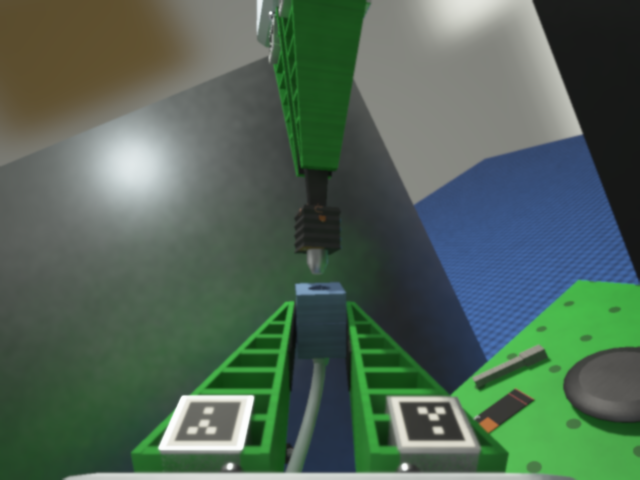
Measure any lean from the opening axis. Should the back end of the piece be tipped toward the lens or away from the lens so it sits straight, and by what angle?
Toward the lens, 18°

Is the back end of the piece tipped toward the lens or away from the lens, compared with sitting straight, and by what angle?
Away from the lens, 18°

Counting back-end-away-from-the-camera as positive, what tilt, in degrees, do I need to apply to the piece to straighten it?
-18 degrees

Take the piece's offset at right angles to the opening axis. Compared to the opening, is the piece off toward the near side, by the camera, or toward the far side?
Toward the far side, 17.4 mm.
